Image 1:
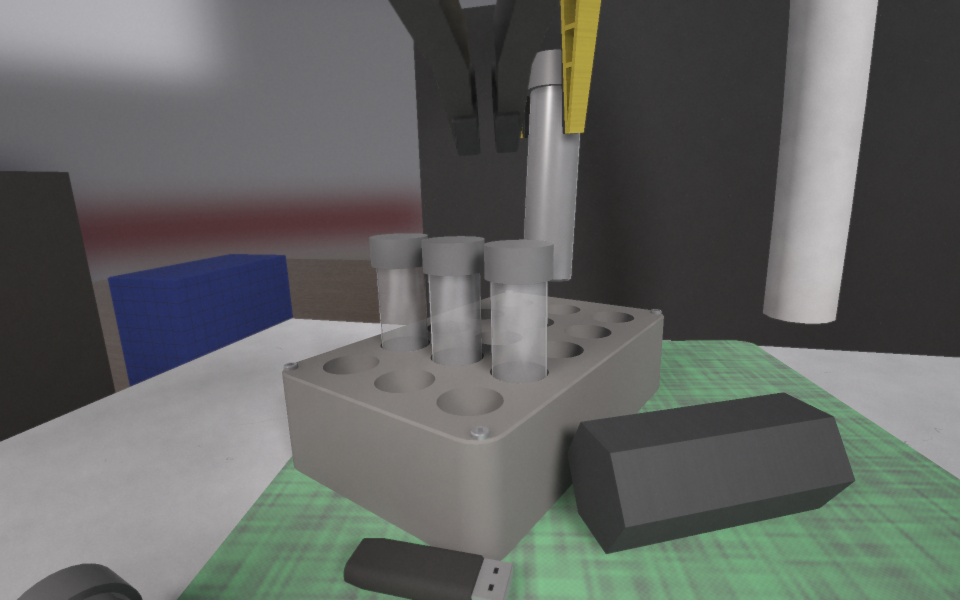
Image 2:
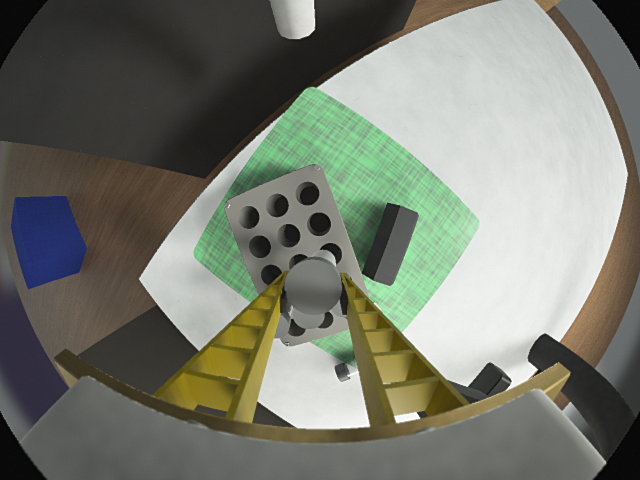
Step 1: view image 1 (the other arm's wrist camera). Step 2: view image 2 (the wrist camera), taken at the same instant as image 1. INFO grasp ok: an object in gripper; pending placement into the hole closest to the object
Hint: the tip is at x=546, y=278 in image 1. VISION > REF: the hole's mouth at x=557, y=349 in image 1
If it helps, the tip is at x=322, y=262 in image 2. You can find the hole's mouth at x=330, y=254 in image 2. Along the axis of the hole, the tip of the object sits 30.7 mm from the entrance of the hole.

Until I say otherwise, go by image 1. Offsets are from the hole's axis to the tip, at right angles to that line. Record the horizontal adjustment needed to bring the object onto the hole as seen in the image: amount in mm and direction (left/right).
5.1 mm right
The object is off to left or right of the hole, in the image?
Left
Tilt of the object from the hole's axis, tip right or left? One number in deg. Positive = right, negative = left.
-3
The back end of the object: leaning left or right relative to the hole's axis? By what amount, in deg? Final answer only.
Right, 3 deg
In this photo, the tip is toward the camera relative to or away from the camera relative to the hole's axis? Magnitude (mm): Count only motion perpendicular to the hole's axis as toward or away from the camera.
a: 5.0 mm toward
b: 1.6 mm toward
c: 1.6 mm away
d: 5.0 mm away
d
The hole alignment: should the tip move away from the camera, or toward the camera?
Toward
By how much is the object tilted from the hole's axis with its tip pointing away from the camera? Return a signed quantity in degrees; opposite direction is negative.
-6
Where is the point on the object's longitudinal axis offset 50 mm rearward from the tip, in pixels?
x=552, y=161
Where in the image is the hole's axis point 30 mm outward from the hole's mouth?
x=558, y=282
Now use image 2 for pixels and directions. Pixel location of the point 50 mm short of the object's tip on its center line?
x=318, y=272
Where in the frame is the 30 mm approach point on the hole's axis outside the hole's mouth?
x=331, y=261
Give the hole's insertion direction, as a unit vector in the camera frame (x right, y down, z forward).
[0.02, -0.13, 0.99]
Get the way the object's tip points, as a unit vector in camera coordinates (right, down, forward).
[0.06, -0.03, 1.00]
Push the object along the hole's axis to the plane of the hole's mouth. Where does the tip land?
x=323, y=255
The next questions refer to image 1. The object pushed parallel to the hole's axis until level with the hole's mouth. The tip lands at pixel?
x=545, y=345
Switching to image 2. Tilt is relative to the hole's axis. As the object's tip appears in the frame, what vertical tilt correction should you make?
Tip tilted up
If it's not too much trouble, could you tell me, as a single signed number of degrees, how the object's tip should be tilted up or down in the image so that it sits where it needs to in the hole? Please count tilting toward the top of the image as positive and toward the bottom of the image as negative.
+6°
